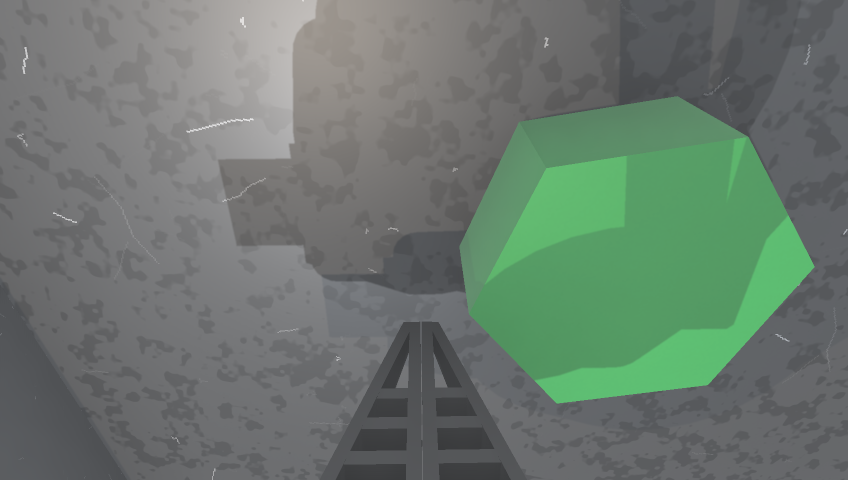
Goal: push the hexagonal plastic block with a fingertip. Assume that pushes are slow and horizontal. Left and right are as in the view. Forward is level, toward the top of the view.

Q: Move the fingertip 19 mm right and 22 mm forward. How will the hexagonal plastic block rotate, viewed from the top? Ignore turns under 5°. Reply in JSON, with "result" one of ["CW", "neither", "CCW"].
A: {"result": "CW"}

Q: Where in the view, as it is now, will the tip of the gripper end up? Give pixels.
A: (498, 258)
